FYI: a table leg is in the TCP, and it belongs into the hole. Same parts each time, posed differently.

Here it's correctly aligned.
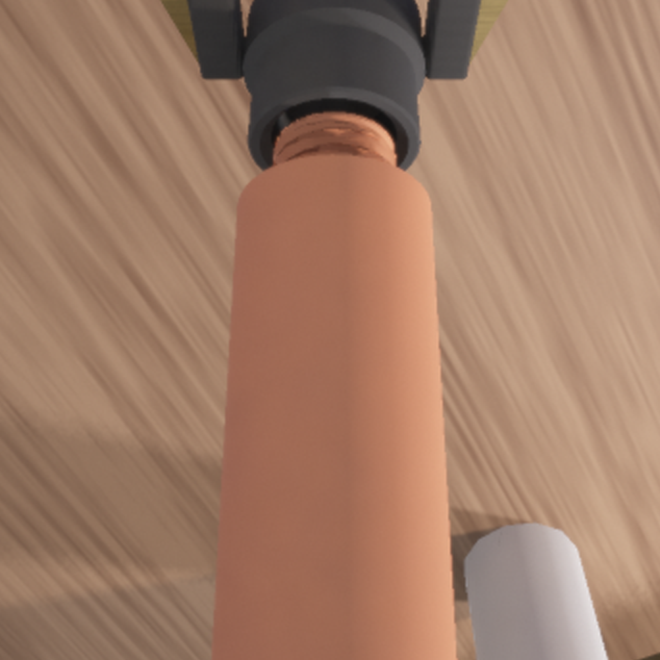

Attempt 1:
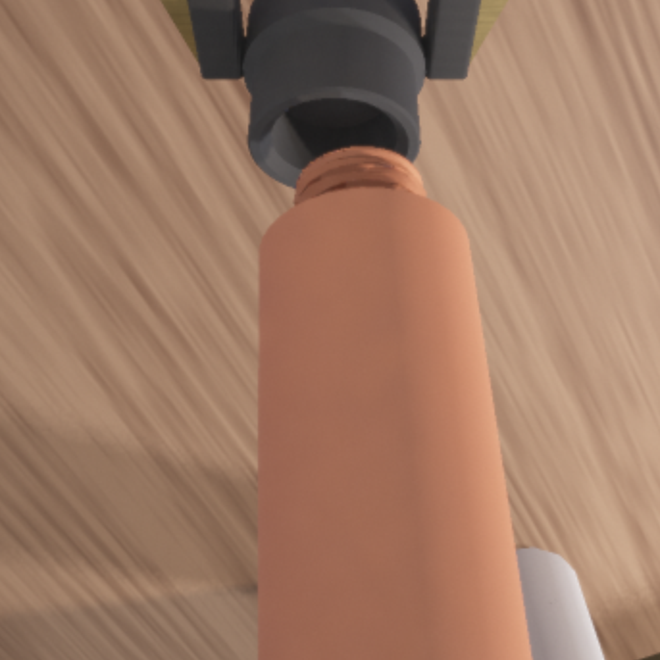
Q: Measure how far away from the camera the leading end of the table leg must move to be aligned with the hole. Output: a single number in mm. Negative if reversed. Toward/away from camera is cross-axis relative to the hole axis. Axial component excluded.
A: 2.5
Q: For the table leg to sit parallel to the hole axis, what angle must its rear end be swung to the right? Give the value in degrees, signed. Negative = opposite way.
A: -2.1
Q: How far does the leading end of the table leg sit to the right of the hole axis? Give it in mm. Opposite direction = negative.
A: 3.0
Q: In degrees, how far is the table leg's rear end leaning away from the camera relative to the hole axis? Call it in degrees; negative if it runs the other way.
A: -5.3
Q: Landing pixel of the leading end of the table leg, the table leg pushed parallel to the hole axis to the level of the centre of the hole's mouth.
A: (357, 135)

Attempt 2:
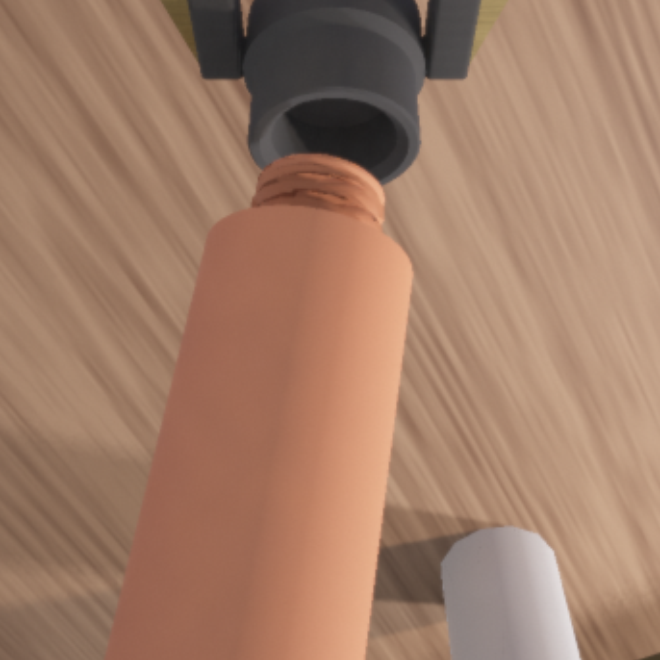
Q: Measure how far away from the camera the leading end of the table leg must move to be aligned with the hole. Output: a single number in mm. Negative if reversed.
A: 2.6
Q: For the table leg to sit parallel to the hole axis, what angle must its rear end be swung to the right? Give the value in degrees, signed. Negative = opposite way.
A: 8.1
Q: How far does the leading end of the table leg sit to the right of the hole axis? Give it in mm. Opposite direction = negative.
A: -1.5
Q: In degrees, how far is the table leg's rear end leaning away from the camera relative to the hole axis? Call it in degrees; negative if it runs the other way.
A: 1.3
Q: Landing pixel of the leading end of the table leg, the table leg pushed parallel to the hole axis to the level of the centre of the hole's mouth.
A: (322, 134)

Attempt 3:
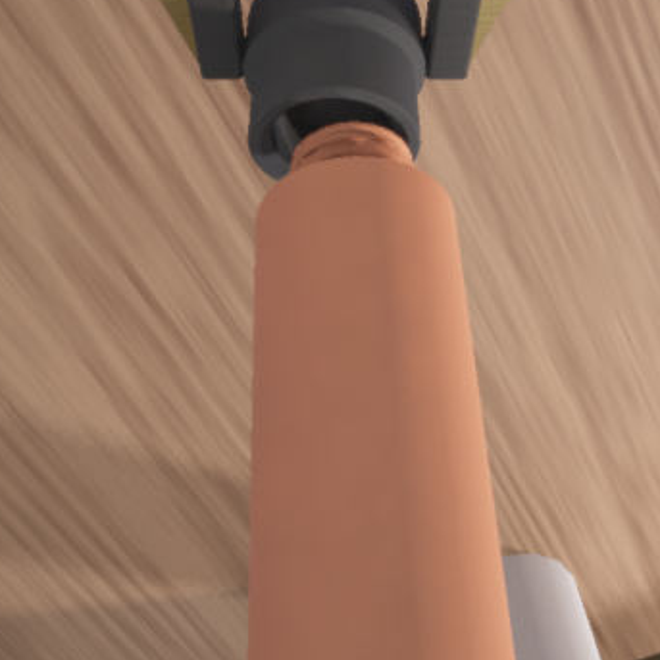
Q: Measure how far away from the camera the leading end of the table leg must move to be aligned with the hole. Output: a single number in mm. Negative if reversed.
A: 0.2
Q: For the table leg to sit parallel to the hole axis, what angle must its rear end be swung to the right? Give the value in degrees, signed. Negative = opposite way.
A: -1.7
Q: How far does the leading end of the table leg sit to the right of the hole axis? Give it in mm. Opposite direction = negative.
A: 2.2
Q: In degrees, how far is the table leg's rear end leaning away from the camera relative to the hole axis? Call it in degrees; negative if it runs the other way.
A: -6.5
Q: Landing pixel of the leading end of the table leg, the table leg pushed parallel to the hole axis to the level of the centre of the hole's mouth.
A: (351, 146)

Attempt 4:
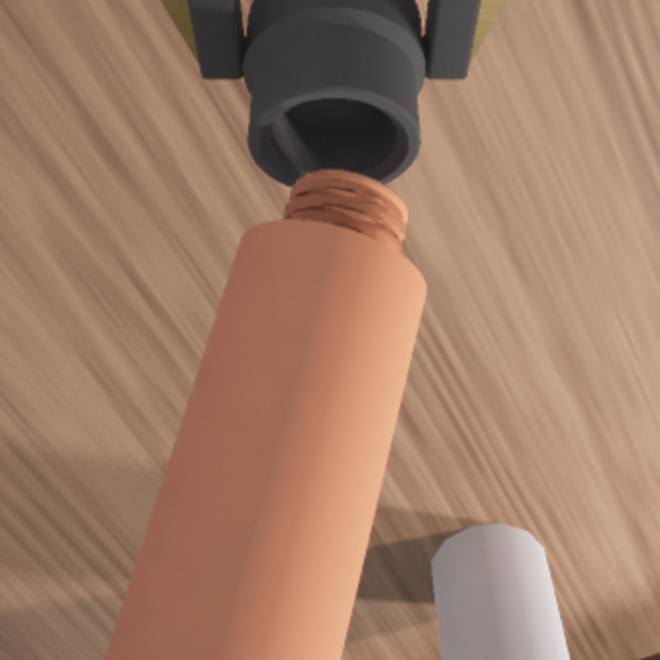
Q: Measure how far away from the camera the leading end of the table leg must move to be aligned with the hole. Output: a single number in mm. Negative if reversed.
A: -4.5
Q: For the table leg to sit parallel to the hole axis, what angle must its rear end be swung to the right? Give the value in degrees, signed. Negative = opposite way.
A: 14.3
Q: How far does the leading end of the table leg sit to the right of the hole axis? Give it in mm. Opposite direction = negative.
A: 2.1
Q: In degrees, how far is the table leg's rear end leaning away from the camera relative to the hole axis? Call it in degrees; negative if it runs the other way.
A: 3.7
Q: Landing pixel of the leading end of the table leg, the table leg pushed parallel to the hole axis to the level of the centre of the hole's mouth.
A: (350, 167)

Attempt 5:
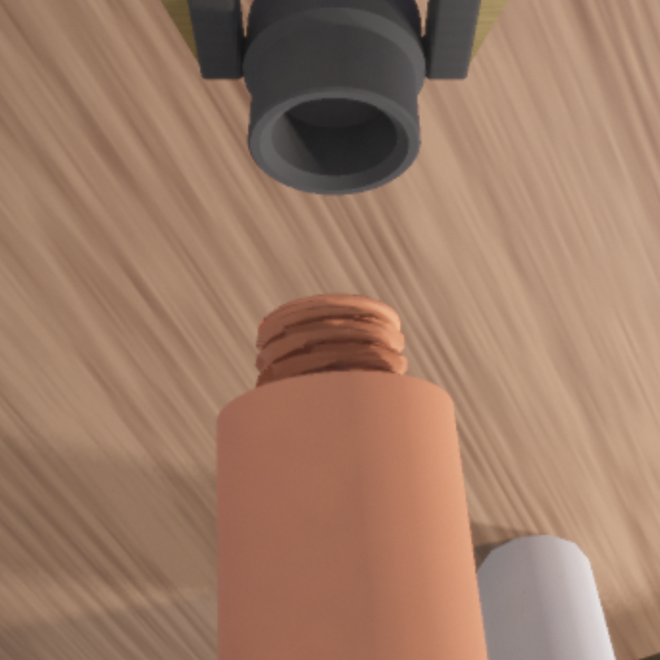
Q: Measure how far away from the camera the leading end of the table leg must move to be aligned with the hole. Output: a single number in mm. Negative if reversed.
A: 1.9
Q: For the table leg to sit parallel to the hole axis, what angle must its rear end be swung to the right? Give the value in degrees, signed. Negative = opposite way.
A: -4.0
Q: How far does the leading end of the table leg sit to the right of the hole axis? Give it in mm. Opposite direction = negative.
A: -0.6
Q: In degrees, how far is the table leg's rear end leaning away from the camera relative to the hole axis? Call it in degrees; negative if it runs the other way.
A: 0.2
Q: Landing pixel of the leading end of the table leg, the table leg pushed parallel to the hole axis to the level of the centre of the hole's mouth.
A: (329, 138)

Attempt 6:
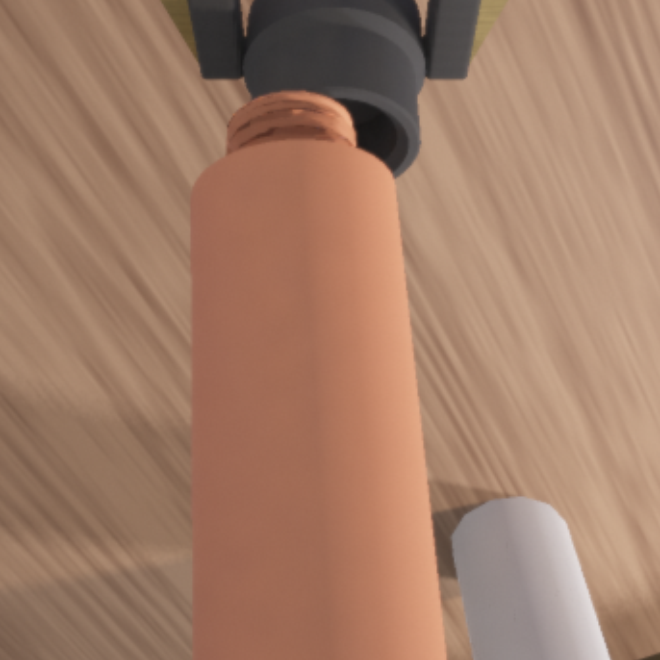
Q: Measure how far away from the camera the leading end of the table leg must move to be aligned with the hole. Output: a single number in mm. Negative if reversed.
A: 5.7
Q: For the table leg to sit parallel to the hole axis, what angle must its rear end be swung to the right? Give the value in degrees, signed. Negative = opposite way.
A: -4.6
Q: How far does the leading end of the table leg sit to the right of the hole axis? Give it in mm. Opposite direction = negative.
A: -5.6
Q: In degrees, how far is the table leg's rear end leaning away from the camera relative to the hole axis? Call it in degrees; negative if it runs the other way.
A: 3.5
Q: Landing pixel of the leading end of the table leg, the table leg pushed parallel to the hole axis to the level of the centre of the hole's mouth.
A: (290, 117)

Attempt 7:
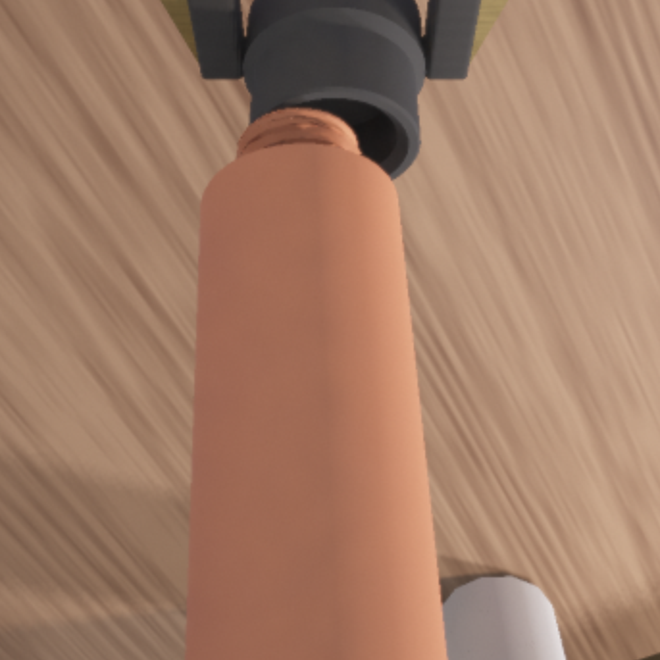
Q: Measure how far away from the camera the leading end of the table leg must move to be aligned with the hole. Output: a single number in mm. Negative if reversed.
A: 0.7
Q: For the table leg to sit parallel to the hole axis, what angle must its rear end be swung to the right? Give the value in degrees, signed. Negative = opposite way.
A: -3.2
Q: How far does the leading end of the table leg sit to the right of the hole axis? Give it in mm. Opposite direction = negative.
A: -4.7
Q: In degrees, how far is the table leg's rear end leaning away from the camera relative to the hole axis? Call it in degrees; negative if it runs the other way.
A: -4.5
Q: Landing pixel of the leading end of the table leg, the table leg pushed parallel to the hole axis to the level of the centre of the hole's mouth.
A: (297, 143)
